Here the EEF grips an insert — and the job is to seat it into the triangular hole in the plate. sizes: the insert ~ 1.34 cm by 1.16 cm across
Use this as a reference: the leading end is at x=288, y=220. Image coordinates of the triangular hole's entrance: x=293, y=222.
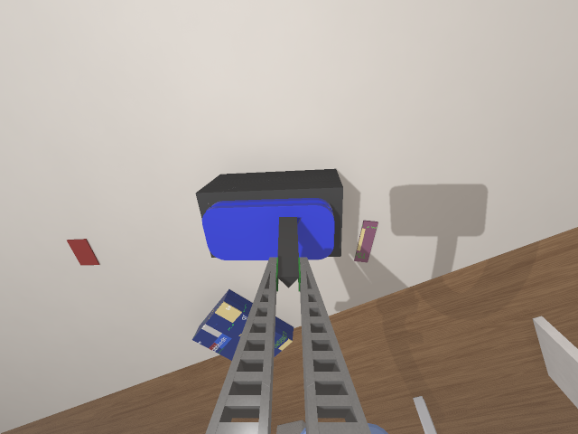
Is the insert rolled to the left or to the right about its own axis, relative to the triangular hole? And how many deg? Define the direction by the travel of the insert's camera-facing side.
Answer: right, 5 degrees
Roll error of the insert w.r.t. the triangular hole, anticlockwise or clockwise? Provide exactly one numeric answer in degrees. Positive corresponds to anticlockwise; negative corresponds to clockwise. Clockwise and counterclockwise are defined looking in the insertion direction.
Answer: -5
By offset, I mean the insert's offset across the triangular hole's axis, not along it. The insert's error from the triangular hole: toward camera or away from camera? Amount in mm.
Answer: Toward camera, 2 mm.
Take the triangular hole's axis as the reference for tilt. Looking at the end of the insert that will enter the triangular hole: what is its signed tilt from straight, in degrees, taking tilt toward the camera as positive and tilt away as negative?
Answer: 15°
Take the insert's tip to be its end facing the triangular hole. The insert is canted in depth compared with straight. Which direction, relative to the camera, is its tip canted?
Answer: Toward the camera
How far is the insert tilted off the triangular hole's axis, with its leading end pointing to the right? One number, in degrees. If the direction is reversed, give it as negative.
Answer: -8
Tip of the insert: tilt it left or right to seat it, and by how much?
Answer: Right by 8°
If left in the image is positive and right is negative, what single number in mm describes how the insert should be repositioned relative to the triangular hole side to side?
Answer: -4 mm
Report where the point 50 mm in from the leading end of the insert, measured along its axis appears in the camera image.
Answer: x=288, y=275
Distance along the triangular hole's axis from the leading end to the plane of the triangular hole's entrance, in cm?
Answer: 0.2 cm
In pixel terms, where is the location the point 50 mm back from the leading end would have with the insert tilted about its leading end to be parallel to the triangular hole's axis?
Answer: x=280, y=258
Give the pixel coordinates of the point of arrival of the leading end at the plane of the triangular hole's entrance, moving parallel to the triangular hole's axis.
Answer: x=288, y=219
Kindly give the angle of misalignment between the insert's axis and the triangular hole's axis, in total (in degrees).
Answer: 16 degrees
